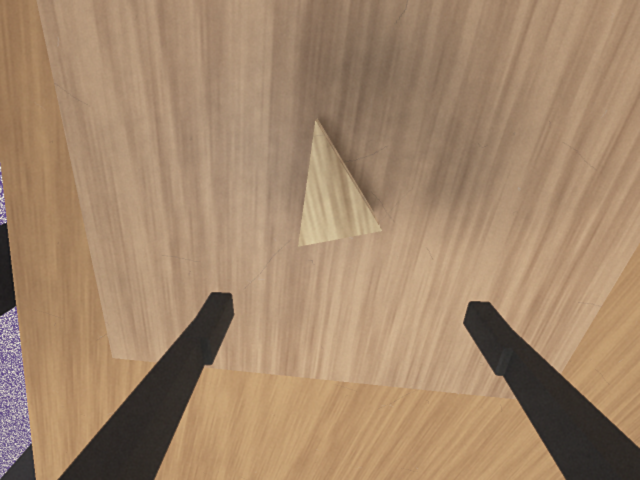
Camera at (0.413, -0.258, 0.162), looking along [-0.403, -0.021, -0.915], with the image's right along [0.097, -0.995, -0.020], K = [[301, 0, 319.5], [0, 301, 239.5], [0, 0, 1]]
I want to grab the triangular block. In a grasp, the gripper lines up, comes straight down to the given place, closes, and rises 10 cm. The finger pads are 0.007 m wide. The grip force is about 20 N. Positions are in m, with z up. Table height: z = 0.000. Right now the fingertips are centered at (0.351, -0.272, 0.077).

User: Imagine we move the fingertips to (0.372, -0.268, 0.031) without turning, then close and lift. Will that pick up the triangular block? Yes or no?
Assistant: No
